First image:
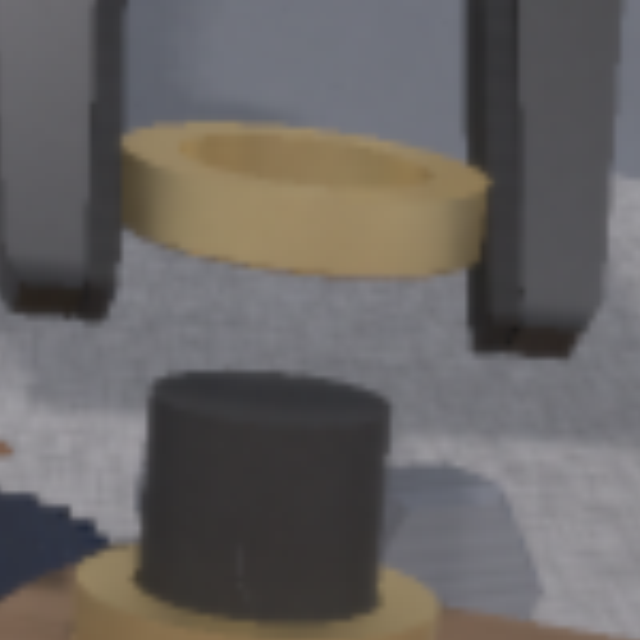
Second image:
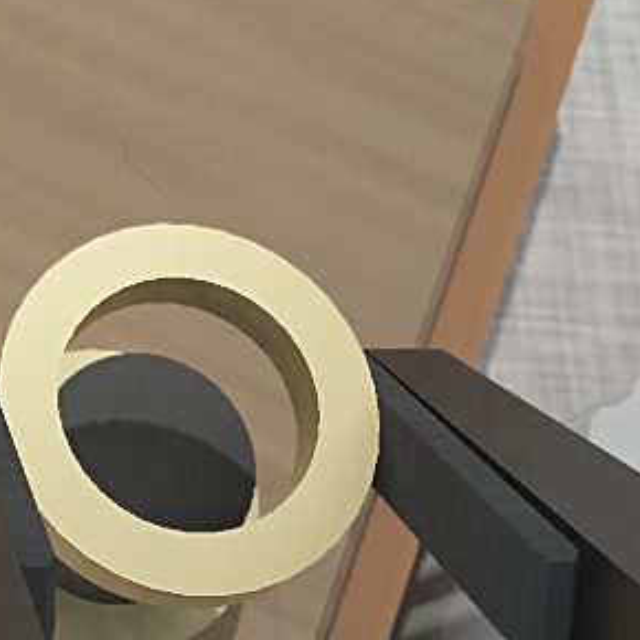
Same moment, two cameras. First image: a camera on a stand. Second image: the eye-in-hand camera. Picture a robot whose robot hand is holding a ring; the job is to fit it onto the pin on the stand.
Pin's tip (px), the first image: (270, 397)
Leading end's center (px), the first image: (295, 236)
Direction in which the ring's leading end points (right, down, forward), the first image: [-0.09, 0.99, 0.15]
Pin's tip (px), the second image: (146, 460)
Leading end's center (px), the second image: (171, 422)
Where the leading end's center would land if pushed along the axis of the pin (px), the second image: (133, 459)
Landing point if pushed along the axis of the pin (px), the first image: (284, 398)

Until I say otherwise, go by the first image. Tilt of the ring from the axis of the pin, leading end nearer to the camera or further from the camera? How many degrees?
1 degree further

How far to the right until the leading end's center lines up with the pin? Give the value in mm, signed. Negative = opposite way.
-0.9

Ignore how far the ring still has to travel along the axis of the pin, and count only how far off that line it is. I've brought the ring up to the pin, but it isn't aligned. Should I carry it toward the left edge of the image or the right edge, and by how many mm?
The left edge, 0.9 mm

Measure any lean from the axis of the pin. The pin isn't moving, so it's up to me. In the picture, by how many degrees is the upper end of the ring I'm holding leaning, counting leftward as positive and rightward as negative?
-2°

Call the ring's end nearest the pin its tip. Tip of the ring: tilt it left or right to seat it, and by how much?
Right by 2°
